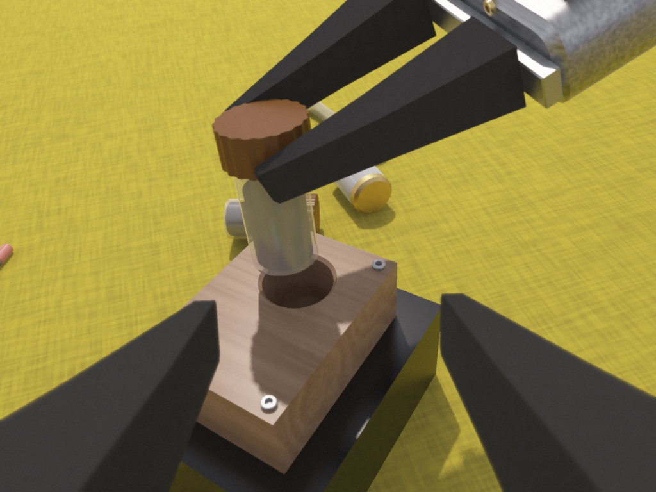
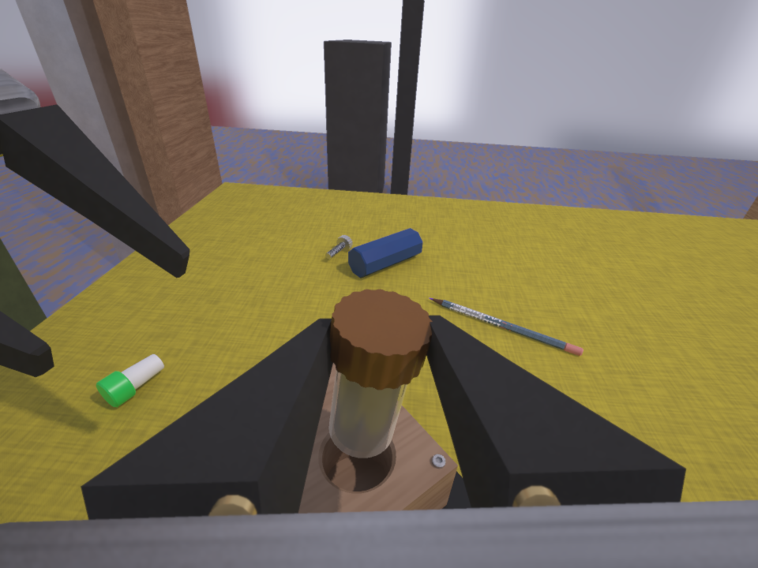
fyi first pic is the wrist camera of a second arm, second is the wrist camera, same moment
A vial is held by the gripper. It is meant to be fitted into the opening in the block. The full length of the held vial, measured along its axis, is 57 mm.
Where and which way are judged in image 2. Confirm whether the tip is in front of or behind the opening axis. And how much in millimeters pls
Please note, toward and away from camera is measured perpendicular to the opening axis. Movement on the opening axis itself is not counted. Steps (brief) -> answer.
Image 2: tip at (361, 428), opening at (357, 453)
Image 1: tip at (285, 257), opening at (297, 279)
Let g be the gap along the axis, d the offset away from image 2's camera, and s the offset to the right in image 2
s ≈ 1.2 mm
In image 2 it looks 9.0 mm out along the axis: 0.52 g + 0.85 d - 0.01 s = 9.0
In image 1 it looks 9.0 mm out along the axis: 0.72 g - 0.18 d + 0.68 s = 9.0
Solving: g = 12.2 mm, d = 3.2 mm
Answer: 3.2 mm behind

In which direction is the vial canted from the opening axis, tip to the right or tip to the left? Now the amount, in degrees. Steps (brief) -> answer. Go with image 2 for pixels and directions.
Tip at (361, 428)
50 mm back along its center line: (380, 335)
If it were straight, that would be at (363, 333)
The difference has a component of 16.5 px to the right
At about 3.11 px/mm, that's 16.5 / 3.11 = 5.3 mm
Its tail end leans asin(5.3 / 50) = 6° that way, so its tip points to the left
Answer: 6° left

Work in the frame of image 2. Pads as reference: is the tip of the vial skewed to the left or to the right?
left
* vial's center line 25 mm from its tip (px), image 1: (275, 201)
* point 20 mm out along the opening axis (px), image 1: (292, 241)
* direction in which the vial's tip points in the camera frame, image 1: [0.10, 0.81, 0.58]
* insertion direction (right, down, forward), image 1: [0.06, 0.75, 0.66]
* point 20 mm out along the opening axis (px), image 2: (358, 423)
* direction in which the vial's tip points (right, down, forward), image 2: [-0.15, 0.82, 0.55]
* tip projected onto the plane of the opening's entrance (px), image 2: (360, 446)
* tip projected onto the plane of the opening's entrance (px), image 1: (289, 279)

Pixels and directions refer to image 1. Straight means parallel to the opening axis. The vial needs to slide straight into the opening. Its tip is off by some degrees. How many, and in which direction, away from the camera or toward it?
6 degrees, toward the camera.
